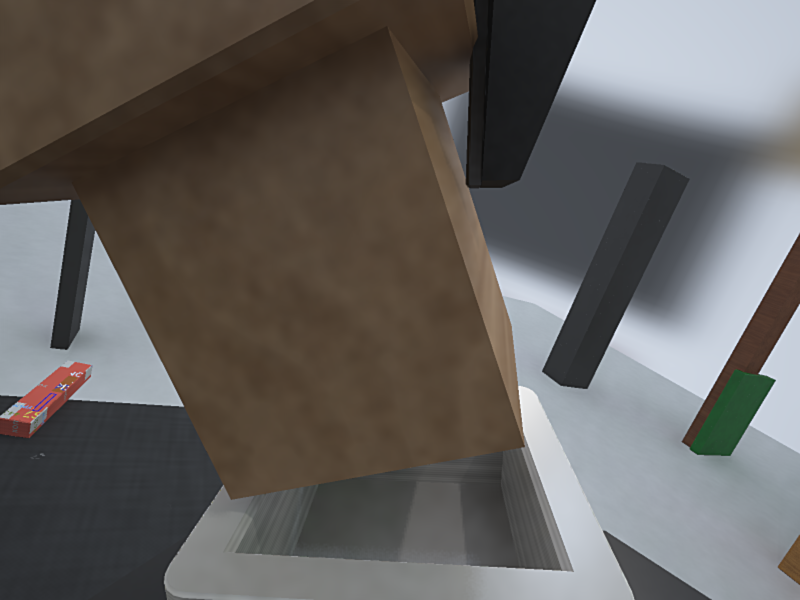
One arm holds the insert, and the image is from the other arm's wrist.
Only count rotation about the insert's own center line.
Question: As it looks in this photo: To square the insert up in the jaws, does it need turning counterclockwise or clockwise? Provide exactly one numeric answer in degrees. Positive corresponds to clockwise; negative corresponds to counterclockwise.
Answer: -7
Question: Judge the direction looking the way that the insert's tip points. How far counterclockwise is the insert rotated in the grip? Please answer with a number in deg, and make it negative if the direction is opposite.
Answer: -7
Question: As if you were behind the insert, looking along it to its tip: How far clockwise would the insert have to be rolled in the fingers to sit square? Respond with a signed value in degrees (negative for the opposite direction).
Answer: -7
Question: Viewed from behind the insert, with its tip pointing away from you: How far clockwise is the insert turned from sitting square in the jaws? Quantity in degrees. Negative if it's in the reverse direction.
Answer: +7
